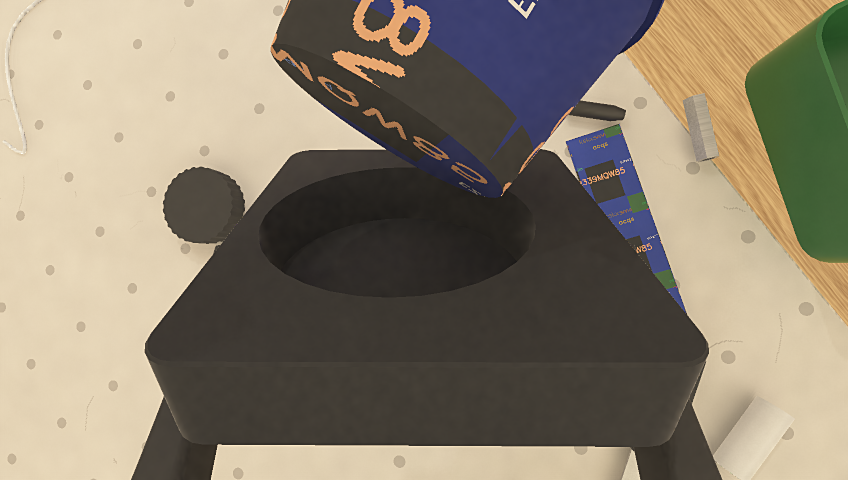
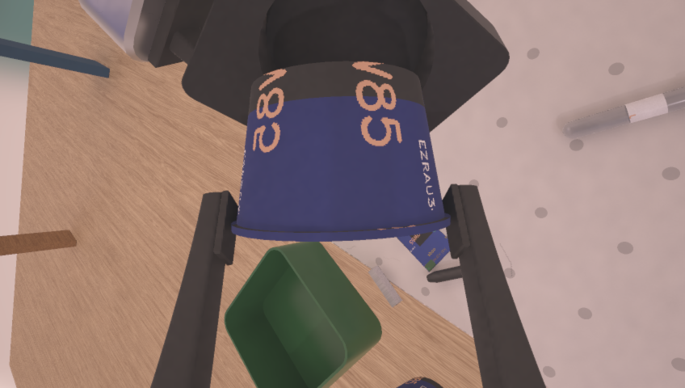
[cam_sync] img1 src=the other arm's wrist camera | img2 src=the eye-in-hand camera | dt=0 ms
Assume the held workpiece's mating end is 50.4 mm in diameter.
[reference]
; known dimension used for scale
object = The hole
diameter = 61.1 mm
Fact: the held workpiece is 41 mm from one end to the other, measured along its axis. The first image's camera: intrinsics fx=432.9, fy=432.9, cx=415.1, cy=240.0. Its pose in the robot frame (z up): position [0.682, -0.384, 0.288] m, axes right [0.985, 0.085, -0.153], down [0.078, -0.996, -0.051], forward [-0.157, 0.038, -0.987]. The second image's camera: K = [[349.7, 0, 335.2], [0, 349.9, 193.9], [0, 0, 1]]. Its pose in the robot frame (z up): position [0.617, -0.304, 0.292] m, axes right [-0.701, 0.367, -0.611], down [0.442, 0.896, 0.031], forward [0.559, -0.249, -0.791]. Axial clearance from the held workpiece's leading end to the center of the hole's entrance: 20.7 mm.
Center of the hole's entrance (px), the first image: (398,215)
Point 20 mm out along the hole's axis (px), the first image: (394,128)
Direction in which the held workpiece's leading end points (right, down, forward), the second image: [-0.04, -1.00, -0.04]
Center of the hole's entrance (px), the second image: (345,63)
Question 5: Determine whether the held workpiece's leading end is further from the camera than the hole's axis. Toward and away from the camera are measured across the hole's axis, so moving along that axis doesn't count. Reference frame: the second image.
No
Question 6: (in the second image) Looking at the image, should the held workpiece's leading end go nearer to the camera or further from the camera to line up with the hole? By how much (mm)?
Further, 3 mm
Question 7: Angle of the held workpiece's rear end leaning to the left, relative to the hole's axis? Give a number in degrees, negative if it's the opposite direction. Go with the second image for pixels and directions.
-3.5
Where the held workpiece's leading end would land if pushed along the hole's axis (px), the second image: (336,54)
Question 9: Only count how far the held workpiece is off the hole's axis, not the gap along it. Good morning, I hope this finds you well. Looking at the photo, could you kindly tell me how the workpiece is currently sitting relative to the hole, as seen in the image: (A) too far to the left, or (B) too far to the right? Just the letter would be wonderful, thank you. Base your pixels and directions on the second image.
A
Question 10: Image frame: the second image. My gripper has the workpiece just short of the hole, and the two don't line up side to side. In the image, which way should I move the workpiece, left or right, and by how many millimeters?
Right, 3 mm
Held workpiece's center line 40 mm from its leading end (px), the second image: (340,218)
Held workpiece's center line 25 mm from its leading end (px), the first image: (454,20)
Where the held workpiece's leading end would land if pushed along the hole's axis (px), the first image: (393,224)
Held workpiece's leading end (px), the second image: (335,89)
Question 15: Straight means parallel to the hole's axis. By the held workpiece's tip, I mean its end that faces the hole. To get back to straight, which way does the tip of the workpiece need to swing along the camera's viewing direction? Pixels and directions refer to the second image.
Away from the camera
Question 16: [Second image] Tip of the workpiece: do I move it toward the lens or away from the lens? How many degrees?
Away from the lens, 42.0°
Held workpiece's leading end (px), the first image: (389,130)
